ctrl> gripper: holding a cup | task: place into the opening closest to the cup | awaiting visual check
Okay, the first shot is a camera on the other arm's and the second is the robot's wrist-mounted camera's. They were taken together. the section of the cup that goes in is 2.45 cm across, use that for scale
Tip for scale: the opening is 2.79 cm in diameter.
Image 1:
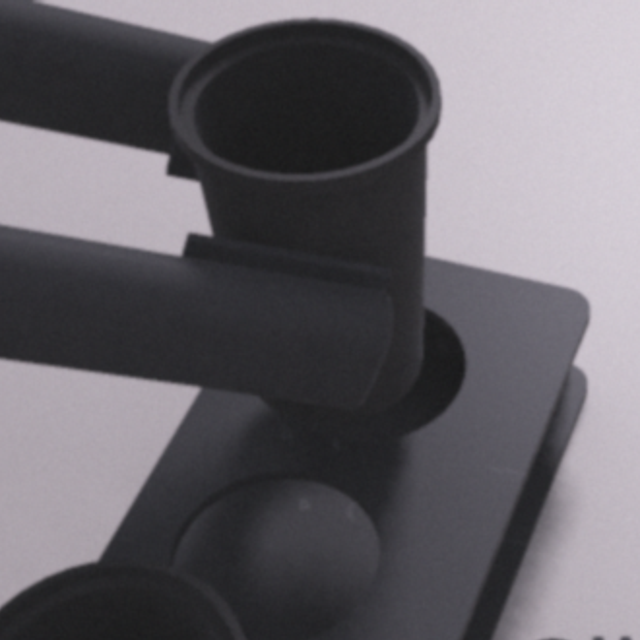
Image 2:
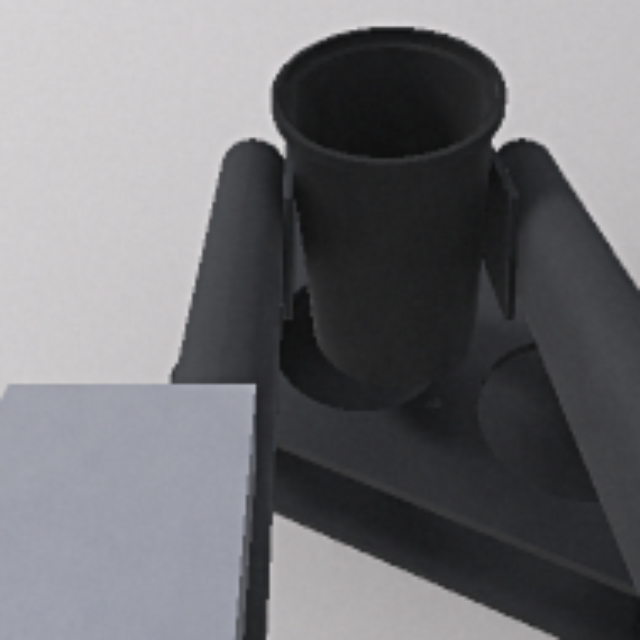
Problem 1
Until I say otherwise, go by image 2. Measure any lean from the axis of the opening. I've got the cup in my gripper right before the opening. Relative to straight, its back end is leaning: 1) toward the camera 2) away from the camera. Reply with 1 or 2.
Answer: 2

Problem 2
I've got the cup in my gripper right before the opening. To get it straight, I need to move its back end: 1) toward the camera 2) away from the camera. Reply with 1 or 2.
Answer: 1

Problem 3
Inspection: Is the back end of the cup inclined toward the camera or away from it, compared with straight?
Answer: The back end is inclined 3° away from the camera.

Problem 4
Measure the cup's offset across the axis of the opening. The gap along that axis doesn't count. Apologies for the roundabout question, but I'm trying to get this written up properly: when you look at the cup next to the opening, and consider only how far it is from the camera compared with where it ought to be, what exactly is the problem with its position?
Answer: It's too close to the camera

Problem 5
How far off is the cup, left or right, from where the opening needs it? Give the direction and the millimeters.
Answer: 5.5 mm right

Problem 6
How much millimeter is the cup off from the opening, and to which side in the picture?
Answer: 5.5 mm to the right

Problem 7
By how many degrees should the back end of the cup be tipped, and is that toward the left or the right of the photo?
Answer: 3°, toward the right.
